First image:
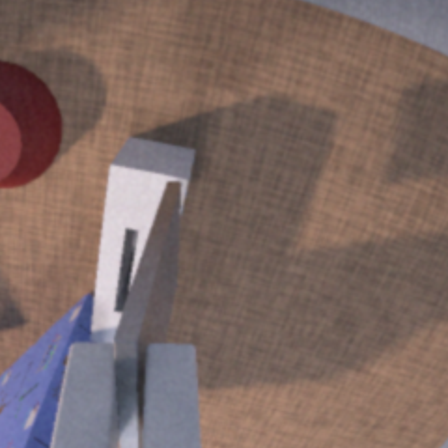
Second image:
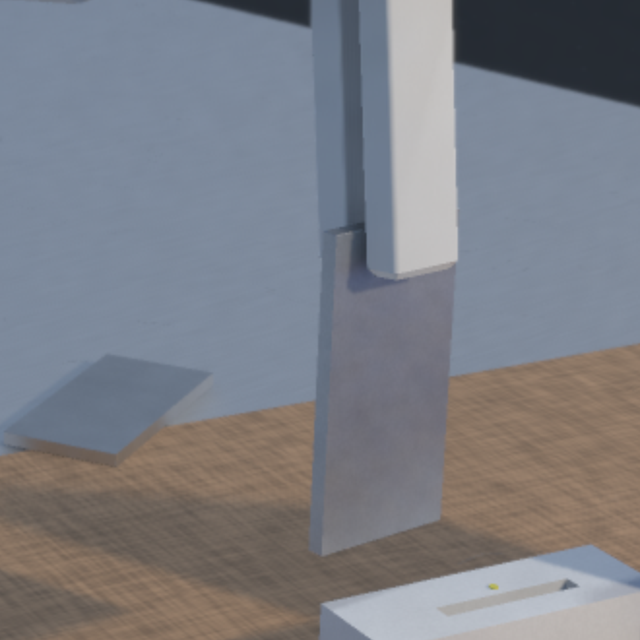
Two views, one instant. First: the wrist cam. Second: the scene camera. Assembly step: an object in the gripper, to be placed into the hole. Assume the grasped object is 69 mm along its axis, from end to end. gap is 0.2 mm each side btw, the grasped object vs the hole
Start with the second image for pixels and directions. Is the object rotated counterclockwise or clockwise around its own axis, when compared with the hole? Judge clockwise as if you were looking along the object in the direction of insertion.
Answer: counterclockwise

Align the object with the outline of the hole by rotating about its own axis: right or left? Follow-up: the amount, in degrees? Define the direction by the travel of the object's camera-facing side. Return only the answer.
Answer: left, 9°

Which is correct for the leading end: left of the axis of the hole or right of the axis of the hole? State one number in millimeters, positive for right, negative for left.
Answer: -28

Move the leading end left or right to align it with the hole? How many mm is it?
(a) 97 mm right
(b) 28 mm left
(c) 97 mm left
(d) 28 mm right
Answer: d

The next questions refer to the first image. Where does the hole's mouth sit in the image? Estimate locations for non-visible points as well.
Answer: (125, 273)

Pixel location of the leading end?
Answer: (172, 234)

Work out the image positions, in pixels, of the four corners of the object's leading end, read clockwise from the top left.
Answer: (167, 180), (181, 181), (177, 284), (164, 283)

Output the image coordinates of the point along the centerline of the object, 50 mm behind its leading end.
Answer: (144, 346)

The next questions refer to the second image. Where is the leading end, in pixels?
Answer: (375, 535)

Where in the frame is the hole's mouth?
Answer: (508, 597)

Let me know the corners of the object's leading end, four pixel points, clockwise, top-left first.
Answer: (308, 550), (427, 514), (440, 520), (321, 557)

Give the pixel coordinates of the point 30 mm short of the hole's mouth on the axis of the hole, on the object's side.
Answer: (517, 463)

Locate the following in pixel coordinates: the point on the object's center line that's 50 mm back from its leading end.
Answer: (387, 308)

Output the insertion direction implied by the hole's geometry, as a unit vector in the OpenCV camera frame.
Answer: [0.00, 0.96, 0.28]

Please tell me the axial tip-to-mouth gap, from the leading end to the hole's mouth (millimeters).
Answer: 13 mm

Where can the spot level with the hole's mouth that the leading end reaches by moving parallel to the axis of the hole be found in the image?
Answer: (372, 593)

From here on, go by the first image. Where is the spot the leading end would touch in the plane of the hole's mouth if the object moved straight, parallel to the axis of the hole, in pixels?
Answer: (177, 215)
